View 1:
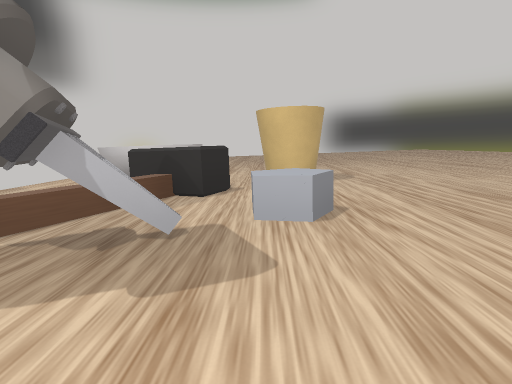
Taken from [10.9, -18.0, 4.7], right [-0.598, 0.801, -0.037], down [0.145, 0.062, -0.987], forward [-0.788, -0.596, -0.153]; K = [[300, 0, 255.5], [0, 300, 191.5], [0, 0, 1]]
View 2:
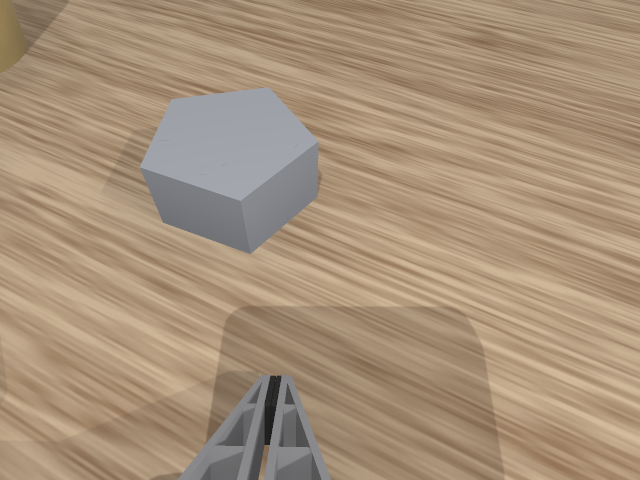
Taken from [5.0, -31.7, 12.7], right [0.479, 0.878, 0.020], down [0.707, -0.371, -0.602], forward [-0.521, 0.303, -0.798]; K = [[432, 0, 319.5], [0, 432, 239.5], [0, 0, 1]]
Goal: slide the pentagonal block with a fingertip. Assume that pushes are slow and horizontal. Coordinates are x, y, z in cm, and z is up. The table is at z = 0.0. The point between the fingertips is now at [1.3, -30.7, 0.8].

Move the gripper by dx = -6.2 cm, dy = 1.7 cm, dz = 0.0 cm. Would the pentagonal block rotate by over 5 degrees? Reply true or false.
false

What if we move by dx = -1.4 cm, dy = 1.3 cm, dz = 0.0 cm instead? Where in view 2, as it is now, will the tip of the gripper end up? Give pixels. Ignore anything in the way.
[293, 330]

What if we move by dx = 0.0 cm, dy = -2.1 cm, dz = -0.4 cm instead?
[205, 436]
